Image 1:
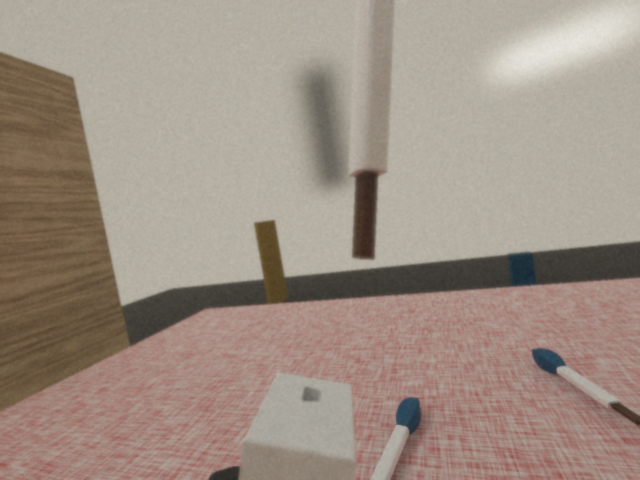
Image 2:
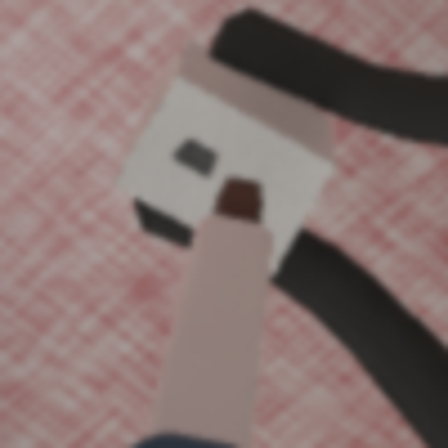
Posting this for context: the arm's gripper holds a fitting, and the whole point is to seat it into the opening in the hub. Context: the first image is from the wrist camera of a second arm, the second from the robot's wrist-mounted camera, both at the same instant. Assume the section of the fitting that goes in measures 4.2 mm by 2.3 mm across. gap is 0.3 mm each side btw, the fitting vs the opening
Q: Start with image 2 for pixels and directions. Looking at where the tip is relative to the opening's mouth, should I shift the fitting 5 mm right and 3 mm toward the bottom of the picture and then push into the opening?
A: Not yet. That move goes the wrong way. Swing the fitting's back end 2.8 degrees right and 4.0 degrees toward the top of the picture, pivoting on its tip. Roll it 17.3 degrees clockwise, as seen from its back end. Move the fitting 5 mm left and 3 mm toward the bottom of the picture. Then push it straight in.
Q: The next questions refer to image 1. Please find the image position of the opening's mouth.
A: [311, 394]
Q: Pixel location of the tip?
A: [363, 258]
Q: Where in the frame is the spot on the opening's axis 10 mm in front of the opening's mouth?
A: [320, 330]
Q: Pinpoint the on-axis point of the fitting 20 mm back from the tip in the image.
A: [369, 120]
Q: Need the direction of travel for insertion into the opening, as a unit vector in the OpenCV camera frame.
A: [-0.13, 0.99, 0.01]
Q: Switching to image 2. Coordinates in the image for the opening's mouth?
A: [196, 157]
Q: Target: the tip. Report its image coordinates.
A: [242, 190]
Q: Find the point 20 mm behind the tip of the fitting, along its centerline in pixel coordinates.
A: [225, 286]
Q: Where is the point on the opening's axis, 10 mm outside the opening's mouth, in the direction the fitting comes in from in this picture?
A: [192, 184]
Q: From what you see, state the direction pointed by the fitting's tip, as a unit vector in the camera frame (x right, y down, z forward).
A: [-0.04, -0.17, 0.98]
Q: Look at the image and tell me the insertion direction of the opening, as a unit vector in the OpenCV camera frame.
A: [-0.09, -0.10, 0.99]
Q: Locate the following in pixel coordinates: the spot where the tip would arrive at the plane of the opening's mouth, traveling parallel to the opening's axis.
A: [245, 128]
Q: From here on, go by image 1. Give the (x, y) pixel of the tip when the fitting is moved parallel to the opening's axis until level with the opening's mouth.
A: [343, 409]
